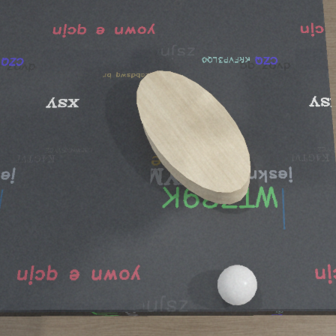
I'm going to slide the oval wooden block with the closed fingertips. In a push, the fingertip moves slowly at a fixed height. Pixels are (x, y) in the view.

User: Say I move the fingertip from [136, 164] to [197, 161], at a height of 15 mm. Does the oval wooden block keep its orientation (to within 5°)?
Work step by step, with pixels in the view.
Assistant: In the view, it goes mostly right.
The center of mass is at [193, 136].
The push's line passes below the center of mass.
Pushing right, below the center of mass, turns it counterclockwise.
Answer: No.
